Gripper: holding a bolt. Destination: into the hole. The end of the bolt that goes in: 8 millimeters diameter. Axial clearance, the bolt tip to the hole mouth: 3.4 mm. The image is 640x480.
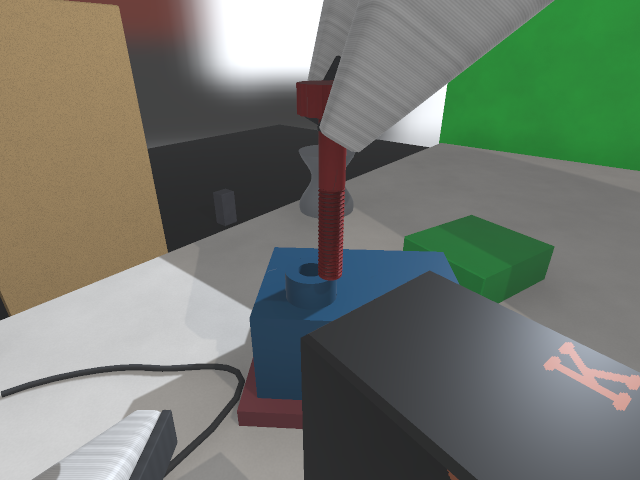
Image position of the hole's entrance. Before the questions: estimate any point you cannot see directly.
(311, 269)
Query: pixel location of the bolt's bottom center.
(330, 274)
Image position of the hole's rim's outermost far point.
(311, 263)
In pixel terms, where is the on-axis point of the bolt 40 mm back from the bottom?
(332, 151)
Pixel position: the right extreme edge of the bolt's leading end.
(341, 274)
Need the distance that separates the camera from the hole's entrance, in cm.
13.2 cm
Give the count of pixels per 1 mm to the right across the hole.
2.9
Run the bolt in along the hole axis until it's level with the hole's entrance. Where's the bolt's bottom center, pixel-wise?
(330, 283)
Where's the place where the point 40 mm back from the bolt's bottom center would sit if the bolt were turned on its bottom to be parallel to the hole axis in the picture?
(332, 151)
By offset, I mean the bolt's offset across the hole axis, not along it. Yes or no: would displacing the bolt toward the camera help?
No
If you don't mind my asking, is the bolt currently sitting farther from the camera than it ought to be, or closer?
closer
